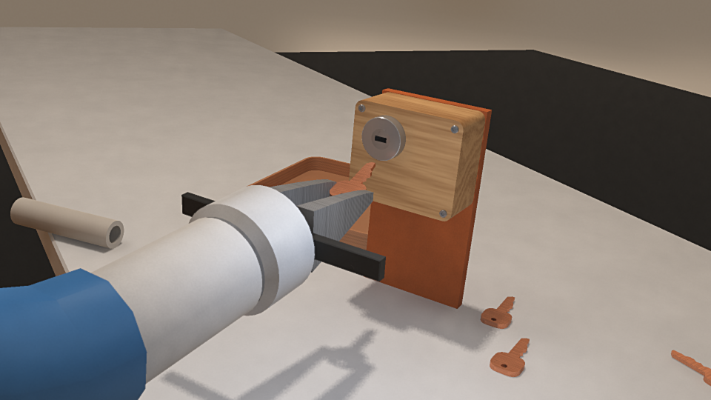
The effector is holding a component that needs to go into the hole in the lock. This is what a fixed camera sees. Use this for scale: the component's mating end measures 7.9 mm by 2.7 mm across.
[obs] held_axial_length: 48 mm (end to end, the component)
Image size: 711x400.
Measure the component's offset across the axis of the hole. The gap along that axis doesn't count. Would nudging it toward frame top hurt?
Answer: No

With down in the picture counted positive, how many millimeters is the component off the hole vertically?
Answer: 13.2 mm

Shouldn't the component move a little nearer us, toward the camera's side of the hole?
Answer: Yes

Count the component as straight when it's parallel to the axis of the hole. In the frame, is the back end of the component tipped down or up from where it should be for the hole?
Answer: down

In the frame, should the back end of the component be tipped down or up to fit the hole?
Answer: up

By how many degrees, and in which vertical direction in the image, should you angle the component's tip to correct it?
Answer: 14.0° down
